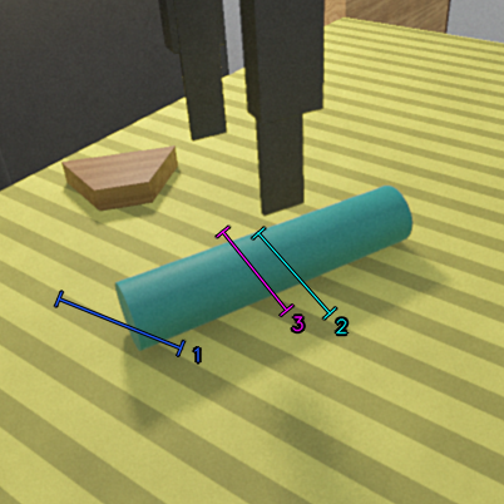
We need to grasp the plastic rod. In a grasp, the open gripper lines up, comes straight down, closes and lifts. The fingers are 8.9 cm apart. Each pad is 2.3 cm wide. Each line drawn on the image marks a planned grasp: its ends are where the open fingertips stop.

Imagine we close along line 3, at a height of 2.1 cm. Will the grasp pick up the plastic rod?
Yes.
